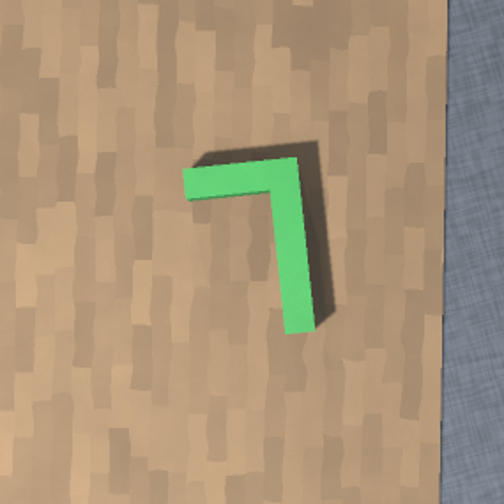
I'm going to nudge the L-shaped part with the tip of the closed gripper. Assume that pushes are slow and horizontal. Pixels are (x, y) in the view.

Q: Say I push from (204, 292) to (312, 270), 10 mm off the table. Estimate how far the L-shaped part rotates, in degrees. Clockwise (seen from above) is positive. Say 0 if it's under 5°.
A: -29
